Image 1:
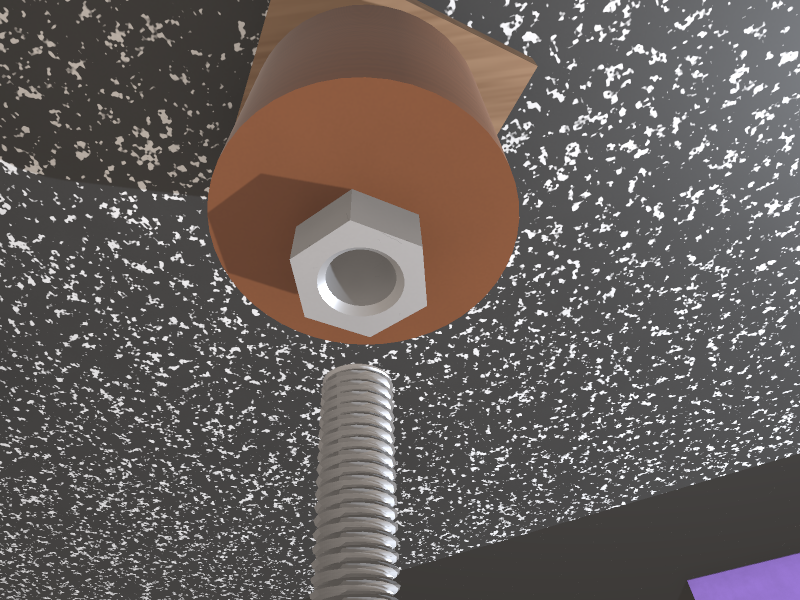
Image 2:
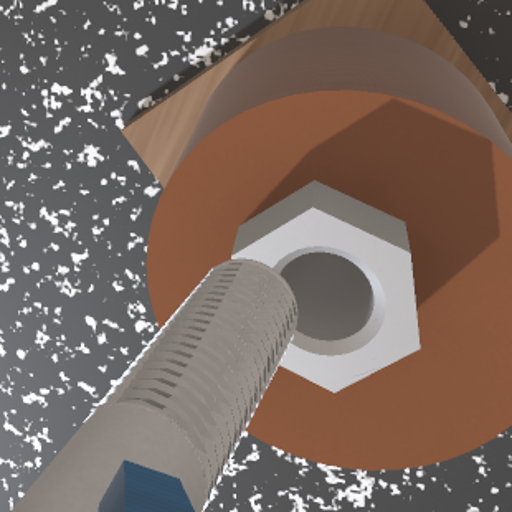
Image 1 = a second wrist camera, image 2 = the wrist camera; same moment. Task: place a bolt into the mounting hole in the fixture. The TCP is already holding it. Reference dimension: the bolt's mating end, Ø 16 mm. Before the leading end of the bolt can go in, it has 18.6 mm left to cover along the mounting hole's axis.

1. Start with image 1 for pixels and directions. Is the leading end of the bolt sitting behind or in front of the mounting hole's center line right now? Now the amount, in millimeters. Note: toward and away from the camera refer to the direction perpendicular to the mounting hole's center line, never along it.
13 mm behind
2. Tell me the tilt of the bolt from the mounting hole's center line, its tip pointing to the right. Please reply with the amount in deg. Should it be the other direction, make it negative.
-1.0
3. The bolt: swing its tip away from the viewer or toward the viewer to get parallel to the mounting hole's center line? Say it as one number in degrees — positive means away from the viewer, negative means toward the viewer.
9.9
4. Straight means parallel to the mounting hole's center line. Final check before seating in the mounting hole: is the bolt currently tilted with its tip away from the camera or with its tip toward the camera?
It is tilted with its tip 9.9° toward the camera.
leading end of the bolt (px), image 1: (357, 381)
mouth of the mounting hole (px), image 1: (360, 283)
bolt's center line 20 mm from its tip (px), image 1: (356, 466)
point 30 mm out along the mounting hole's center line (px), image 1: (358, 379)
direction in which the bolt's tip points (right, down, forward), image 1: [-0.03, -0.76, 0.65]
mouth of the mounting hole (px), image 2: (323, 301)
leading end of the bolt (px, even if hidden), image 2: (249, 305)
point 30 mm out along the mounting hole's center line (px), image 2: (321, 396)
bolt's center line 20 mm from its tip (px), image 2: (214, 357)
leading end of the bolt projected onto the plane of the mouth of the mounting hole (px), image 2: (258, 256)
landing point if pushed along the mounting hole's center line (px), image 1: (359, 325)
